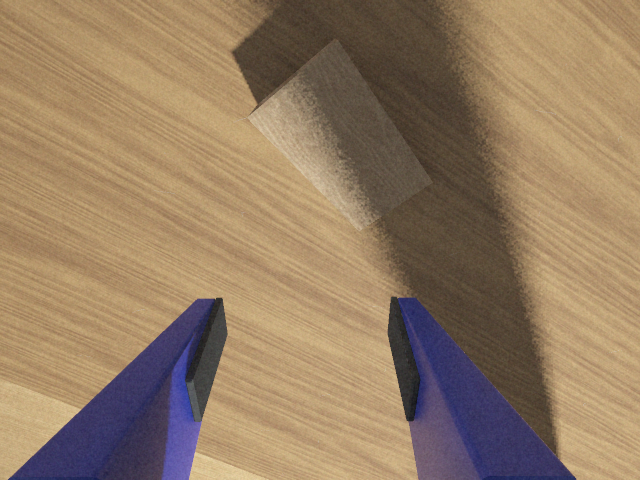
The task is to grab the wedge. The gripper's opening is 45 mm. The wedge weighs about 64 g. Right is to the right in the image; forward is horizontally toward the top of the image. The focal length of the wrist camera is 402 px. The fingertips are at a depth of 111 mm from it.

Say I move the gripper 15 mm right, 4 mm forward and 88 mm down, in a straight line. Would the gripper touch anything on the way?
No

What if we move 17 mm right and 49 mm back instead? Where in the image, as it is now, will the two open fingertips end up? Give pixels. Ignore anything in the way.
(292, 433) and (428, 432)

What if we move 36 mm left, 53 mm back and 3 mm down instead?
(139, 432) and (270, 431)

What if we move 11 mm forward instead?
(221, 283) and (392, 282)

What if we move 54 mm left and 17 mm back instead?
(49, 361) and (201, 361)

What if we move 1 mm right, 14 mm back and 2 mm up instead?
(233, 360) and (390, 359)
